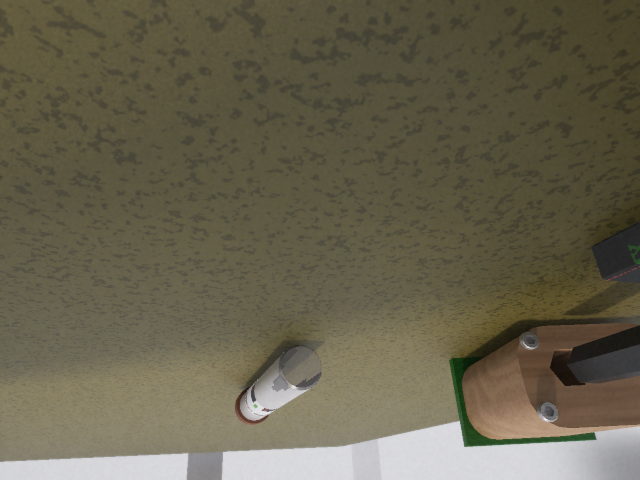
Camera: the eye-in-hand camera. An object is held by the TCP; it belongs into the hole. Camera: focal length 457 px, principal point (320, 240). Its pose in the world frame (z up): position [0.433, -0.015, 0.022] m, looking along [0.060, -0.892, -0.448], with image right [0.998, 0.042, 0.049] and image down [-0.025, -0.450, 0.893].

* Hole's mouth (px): (569, 366)
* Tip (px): (586, 365)
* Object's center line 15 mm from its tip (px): (613, 358)
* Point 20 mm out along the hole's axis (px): (602, 354)
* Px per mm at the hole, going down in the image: 3.1
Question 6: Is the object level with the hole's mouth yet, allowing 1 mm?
No
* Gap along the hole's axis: 8.8 mm
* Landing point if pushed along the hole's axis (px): (572, 370)
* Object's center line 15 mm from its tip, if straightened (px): (613, 355)
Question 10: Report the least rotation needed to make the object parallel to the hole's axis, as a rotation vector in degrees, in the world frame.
[-3, 0, 0]
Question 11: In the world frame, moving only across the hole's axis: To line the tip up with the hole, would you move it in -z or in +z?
-z
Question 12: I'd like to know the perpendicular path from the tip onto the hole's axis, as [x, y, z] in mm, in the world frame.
[-0.7, 0.0, -1.2]
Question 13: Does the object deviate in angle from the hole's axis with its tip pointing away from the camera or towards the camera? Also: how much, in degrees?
Away, 1 deg
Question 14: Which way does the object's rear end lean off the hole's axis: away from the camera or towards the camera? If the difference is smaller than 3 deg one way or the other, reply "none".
none
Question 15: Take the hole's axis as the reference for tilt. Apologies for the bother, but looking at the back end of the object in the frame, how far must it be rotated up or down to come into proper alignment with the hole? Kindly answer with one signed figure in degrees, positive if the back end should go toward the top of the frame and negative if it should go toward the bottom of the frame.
+3°
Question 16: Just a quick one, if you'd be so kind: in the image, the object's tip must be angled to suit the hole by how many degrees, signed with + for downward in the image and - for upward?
+3°
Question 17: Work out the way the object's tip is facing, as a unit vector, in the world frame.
[0.00, -1.00, -0.05]
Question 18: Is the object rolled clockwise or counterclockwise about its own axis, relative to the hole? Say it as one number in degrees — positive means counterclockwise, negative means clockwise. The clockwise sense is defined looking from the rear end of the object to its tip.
-4
